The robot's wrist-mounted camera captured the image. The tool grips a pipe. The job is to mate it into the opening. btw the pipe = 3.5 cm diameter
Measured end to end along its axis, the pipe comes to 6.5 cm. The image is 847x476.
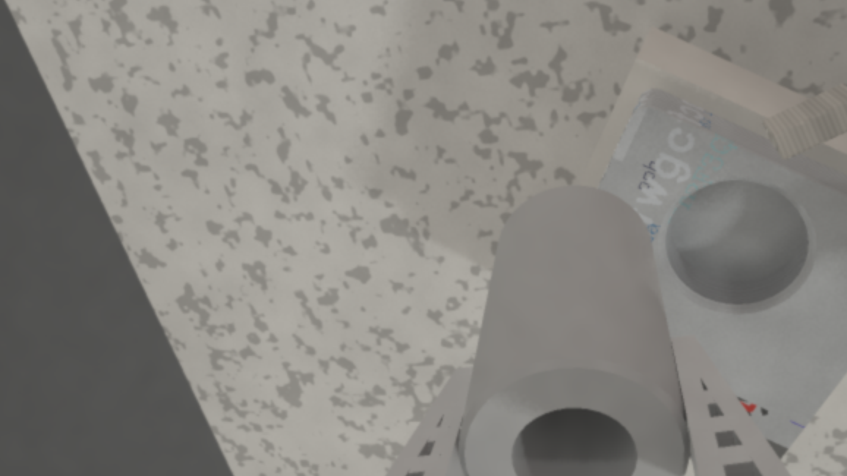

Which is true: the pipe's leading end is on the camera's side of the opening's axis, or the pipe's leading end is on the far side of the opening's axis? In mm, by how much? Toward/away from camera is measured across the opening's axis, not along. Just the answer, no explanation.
camera's side, 13.3 mm
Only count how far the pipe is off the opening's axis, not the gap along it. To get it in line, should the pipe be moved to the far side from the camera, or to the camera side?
To the far side from the camera, 13.3 mm.
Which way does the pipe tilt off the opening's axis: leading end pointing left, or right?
left
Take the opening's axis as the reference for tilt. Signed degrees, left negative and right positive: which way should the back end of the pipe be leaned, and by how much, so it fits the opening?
-11°
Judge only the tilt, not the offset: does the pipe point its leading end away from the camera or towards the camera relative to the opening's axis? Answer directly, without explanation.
away
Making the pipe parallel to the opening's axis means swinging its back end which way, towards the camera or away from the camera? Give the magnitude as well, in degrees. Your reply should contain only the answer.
away, 3°
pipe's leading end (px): [575, 257]
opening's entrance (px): [735, 248]
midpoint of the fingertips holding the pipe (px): [576, 366]
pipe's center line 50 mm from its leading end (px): [574, 397]
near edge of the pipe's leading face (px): [584, 186]
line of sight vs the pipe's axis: 28°
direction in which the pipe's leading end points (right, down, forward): [0.00, -0.44, 0.90]
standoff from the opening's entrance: 45.4 mm
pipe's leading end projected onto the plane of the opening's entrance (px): [607, 178]
